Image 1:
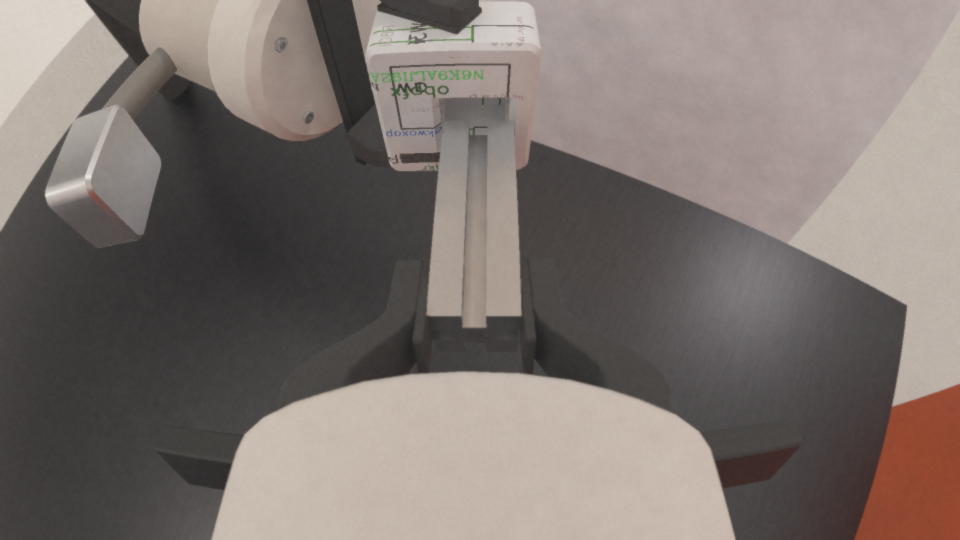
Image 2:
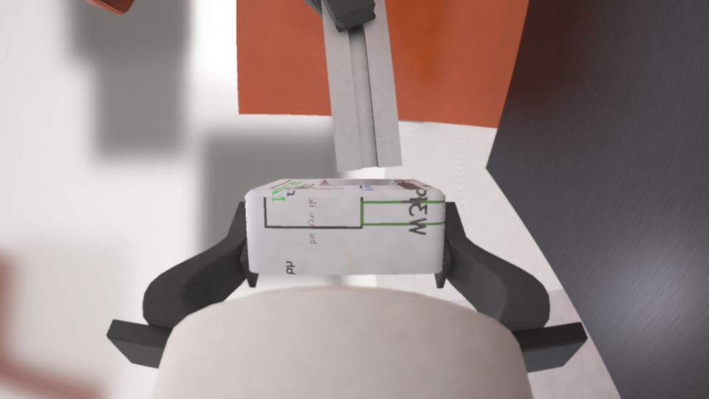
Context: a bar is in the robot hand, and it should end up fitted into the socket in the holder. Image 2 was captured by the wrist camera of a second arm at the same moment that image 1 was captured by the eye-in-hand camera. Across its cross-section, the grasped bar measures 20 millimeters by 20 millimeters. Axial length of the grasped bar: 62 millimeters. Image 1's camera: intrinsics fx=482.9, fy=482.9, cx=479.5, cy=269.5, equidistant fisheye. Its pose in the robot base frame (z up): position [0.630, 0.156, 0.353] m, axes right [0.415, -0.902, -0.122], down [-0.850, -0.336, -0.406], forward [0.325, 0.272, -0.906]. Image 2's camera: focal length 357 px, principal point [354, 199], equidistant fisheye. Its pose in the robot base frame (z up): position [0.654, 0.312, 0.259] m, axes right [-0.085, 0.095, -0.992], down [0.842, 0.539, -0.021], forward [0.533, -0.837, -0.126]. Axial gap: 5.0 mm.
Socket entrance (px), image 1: [474, 126]
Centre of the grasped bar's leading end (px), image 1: [479, 145]
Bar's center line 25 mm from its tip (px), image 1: [477, 209]
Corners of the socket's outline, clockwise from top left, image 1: [438, 103], [510, 102], [507, 148], [442, 149]
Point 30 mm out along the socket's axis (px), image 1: [475, 208]
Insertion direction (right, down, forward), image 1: [-0.01, -0.90, 0.44]
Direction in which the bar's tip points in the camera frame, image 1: [0.01, -0.85, 0.53]
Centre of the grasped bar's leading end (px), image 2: [368, 166]
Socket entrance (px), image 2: [359, 182]
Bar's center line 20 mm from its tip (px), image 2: [362, 107]
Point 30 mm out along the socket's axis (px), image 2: [359, 92]
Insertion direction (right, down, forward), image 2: [0.00, 0.99, 0.12]
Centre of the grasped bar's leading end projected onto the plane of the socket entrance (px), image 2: [368, 181]
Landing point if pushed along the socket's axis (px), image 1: [478, 133]

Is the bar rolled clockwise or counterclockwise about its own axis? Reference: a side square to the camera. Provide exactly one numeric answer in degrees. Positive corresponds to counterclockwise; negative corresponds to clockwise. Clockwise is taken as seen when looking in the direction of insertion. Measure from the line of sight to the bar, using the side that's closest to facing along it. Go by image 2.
3

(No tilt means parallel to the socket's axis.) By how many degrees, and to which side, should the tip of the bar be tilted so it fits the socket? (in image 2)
6° to the left

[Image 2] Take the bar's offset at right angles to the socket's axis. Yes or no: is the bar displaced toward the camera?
No

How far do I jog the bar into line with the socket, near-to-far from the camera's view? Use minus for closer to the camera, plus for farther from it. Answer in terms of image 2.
-1.3 mm

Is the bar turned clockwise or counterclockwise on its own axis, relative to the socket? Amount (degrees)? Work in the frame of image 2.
1° counterclockwise

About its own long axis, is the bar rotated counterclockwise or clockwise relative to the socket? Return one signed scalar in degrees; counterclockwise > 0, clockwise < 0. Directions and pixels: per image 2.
1

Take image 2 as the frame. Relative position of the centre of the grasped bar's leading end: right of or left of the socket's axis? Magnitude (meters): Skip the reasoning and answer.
0.0030 m right

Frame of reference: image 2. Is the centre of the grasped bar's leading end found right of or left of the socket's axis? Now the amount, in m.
0.0030 m right

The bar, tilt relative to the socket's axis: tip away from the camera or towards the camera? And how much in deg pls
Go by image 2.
2° away
